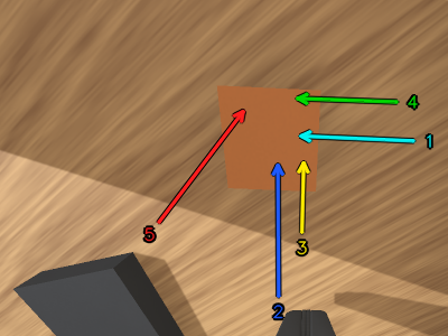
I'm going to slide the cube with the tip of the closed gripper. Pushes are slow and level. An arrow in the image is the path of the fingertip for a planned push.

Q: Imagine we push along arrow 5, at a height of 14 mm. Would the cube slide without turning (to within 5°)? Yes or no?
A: No

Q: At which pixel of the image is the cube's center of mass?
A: [276, 137]

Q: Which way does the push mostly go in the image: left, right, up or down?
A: up

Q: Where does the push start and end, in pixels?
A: From [159, 222] to [243, 111]
